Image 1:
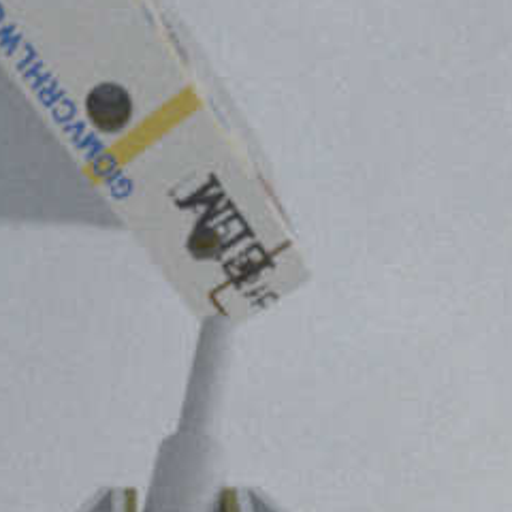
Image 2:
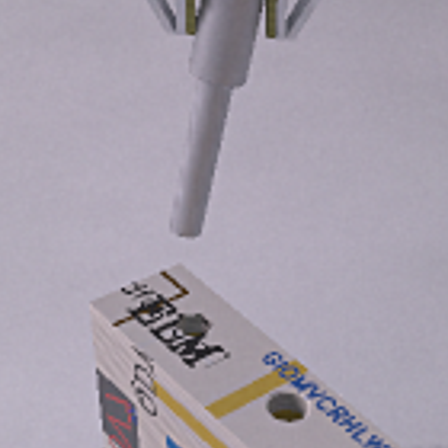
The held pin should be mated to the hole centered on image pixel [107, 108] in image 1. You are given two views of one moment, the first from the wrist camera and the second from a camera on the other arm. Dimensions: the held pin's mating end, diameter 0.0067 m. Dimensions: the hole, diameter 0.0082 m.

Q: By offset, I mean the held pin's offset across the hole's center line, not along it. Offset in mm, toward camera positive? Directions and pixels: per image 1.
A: -35.4 mm
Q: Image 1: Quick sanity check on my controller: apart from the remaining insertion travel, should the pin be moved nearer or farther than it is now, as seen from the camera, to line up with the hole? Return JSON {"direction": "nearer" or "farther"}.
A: {"direction": "nearer"}
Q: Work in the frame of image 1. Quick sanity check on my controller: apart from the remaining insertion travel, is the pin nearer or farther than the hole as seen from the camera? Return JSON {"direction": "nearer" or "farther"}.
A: {"direction": "farther"}
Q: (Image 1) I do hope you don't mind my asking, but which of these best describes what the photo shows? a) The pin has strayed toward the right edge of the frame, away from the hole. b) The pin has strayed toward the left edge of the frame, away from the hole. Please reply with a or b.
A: a
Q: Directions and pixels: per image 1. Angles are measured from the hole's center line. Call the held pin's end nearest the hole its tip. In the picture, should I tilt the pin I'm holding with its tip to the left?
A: Yes
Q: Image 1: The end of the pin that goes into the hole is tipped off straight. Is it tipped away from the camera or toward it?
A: toward
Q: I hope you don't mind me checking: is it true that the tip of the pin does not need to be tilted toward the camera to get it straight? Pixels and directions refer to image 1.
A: Yes
